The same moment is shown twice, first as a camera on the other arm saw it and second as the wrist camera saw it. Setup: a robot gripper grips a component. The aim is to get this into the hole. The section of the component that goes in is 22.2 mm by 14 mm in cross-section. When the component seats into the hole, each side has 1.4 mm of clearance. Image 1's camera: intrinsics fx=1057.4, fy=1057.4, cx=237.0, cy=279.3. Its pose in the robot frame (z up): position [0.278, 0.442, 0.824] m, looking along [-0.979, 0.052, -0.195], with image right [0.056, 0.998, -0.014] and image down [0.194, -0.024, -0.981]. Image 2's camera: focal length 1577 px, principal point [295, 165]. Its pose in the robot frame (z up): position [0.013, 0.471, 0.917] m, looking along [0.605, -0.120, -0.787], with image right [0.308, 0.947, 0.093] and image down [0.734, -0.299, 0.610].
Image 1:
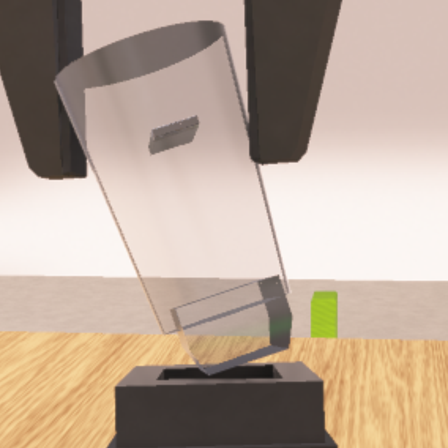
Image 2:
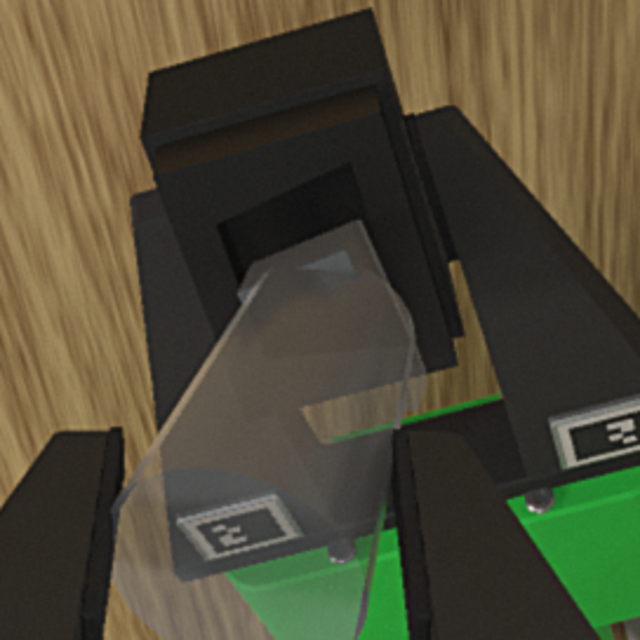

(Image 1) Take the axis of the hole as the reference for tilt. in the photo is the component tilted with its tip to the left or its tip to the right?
right
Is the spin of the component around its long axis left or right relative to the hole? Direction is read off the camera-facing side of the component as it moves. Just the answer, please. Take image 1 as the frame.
Right
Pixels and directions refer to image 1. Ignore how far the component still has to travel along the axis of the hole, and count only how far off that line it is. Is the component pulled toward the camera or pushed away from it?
pulled
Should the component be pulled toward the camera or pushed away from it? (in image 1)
pushed
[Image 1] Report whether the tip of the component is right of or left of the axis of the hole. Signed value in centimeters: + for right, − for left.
+0.3
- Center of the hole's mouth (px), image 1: [219, 372]
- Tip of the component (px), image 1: [242, 359]
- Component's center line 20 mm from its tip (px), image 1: [196, 224]
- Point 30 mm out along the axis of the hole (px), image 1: [213, 162]
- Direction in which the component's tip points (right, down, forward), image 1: [0.32, 0.95, 0.00]
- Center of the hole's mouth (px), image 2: [310, 274]
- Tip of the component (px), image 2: [344, 291]
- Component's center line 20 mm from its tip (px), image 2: [301, 402]
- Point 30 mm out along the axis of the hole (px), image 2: [322, 430]
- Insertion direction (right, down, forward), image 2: [-0.03, -0.45, 0.89]
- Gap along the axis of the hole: 0.2 cm
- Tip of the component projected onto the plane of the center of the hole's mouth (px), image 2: [343, 283]
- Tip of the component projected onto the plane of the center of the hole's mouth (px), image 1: [242, 373]
